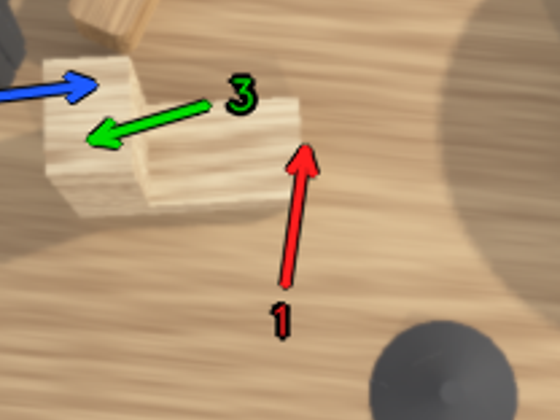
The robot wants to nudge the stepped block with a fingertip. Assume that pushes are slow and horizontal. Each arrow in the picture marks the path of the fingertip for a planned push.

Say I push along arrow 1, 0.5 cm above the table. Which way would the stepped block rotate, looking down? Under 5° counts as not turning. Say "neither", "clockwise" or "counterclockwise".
counterclockwise
